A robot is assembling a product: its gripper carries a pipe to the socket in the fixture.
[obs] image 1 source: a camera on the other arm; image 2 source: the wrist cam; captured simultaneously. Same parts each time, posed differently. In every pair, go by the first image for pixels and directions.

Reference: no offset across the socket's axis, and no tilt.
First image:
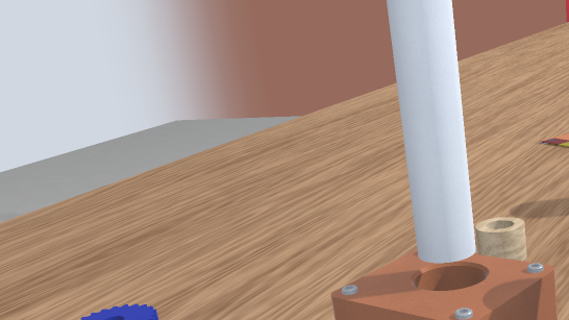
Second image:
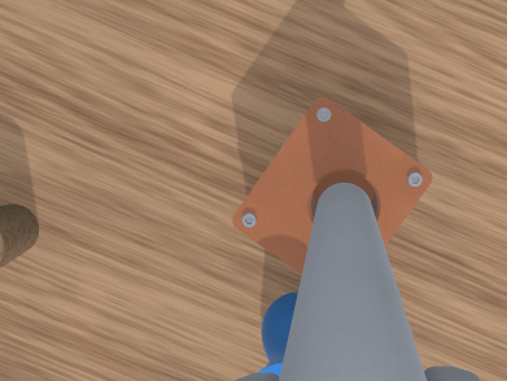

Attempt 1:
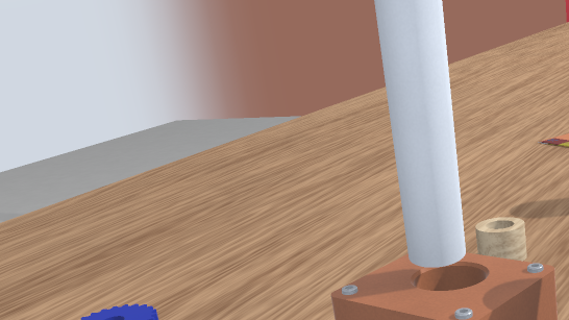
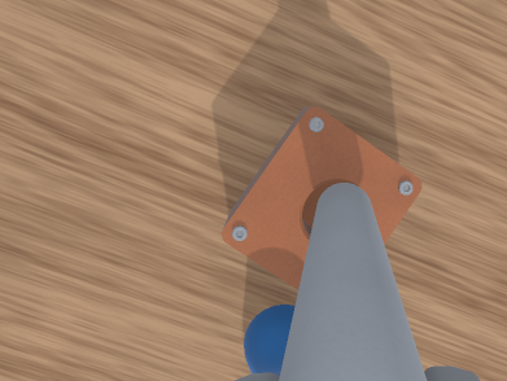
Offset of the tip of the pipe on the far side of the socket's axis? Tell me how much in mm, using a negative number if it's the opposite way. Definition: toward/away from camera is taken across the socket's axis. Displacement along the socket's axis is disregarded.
2.0
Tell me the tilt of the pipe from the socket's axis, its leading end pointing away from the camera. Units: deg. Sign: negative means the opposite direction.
8
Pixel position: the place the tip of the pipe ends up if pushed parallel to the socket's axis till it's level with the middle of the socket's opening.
x=439, y=274

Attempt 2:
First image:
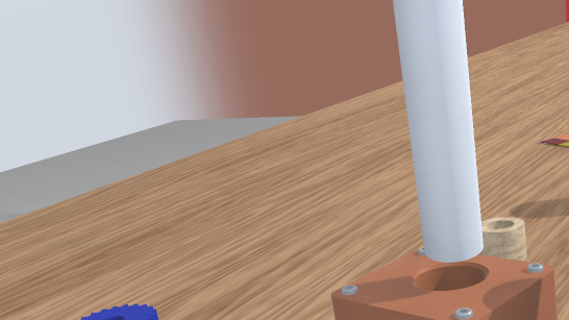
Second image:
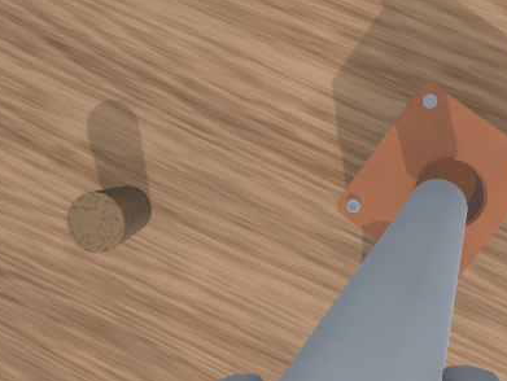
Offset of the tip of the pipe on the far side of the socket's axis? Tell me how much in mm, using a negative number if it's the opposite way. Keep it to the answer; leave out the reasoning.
-4.6
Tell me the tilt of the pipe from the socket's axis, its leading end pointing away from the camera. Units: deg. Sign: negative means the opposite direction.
8
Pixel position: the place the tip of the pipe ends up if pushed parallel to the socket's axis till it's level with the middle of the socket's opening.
x=457, y=279

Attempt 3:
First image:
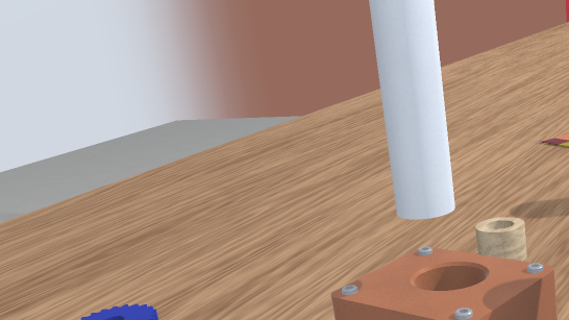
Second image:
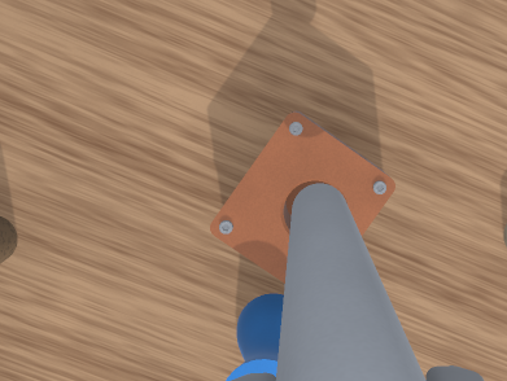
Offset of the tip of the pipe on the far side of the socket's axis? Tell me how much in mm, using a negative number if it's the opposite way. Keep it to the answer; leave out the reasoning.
1.7
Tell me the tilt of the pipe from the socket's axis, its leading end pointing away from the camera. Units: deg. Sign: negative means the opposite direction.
0
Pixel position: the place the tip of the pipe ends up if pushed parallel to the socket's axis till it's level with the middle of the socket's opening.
x=433, y=275

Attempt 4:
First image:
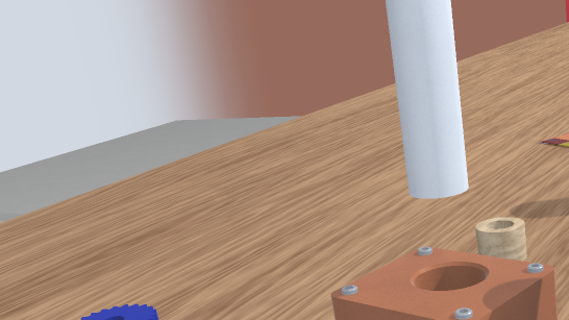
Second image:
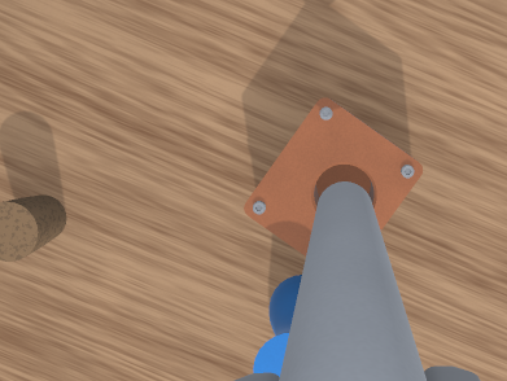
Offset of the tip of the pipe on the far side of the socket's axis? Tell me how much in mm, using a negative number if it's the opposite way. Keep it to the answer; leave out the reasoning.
0.0
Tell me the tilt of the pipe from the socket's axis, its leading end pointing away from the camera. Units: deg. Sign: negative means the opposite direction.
0
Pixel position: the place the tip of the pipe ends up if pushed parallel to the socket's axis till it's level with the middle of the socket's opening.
x=448, y=275

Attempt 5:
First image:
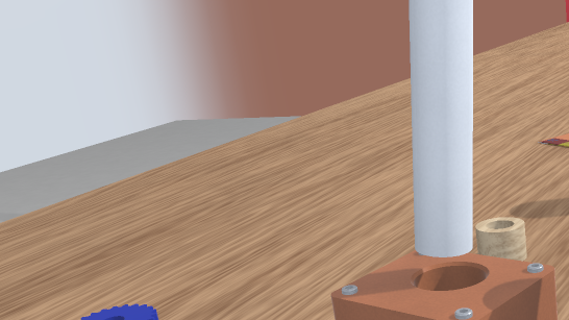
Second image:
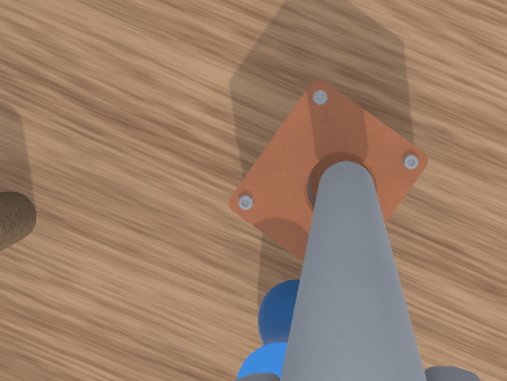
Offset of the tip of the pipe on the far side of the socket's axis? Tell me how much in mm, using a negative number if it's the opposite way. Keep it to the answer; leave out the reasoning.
2.1
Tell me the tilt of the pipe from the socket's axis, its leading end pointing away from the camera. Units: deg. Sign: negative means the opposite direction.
1
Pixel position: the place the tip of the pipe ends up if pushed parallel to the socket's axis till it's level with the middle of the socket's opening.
x=446, y=273
